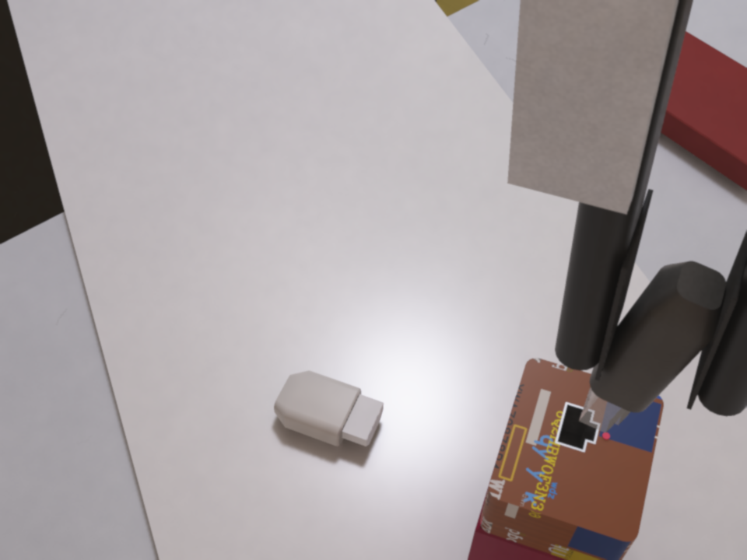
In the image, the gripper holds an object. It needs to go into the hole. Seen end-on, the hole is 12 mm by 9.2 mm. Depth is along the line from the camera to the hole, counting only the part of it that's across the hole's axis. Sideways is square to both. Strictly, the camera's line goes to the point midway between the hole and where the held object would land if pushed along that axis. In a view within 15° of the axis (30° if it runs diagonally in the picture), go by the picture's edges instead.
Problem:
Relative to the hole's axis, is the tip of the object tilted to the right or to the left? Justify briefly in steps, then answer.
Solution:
Tip at (598, 406)
50 mm back along its center line: (691, 297)
If it were straight, that would be at (651, 283)
The difference has a component of 42.3 px to the right
At about 5.54 px/mm, that's 42.3 / 5.54 = 7.6 mm
Its tail end leans asin(7.6 / 50) = 9° that way, so its tip points to the left
=> Left

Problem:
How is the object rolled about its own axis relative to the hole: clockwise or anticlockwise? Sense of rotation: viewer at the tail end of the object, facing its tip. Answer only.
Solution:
Clockwise

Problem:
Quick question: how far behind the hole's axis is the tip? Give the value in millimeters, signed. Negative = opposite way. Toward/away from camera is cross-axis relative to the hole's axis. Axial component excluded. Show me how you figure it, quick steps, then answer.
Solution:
Tip at (598, 406), hole at (575, 426)
Gap along the axis ≈ 35.3 mm
Pushed straight in, it lands at (571, 469)
Its miss has a component of 40.2 px toward the viewer
Scale that way ≈ 3.31 px/mm
Offset = 40.2 / 3.31 = 12.1 mm
=> -12.1
